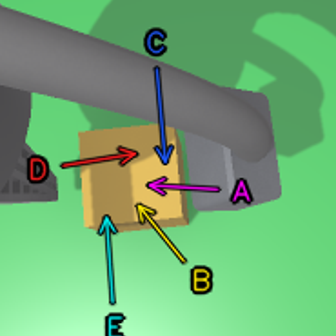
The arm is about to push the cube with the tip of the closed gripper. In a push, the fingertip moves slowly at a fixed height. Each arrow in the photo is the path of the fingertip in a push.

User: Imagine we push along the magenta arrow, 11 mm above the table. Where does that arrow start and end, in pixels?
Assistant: From [217, 189] to [149, 185]

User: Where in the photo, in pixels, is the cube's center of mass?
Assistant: [138, 182]

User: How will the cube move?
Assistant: It slides along with almost no turn.
